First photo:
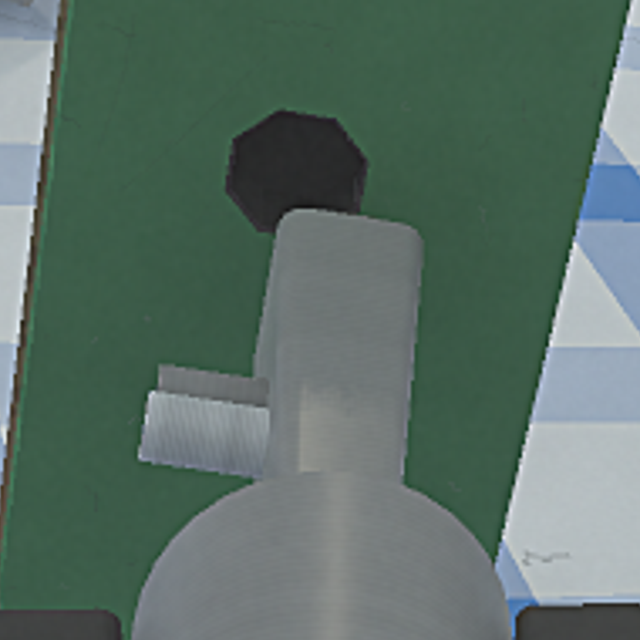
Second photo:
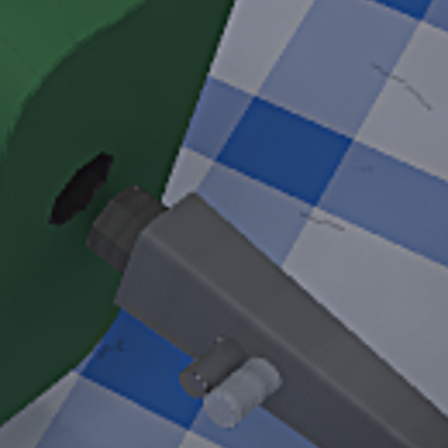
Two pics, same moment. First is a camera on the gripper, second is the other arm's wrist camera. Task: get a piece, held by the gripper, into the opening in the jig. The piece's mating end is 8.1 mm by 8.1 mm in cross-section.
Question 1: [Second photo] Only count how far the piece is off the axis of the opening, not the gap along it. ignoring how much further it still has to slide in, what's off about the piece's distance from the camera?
it's too far
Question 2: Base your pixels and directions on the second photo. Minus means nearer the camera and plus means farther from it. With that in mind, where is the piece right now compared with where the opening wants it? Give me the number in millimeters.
+6 mm
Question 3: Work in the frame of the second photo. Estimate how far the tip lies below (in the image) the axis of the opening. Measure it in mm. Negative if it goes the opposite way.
0
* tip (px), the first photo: (339, 264)
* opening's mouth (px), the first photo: (296, 175)
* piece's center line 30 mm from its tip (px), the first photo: (328, 515)
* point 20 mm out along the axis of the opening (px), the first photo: (285, 323)
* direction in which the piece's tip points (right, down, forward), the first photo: [-0.02, -0.49, 0.87]
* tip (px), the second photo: (113, 215)
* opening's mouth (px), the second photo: (81, 189)
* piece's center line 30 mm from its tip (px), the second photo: (338, 394)
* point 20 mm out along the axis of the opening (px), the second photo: (230, 307)
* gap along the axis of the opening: 3 mm
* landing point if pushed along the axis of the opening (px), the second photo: (95, 201)
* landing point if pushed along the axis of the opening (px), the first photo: (340, 246)
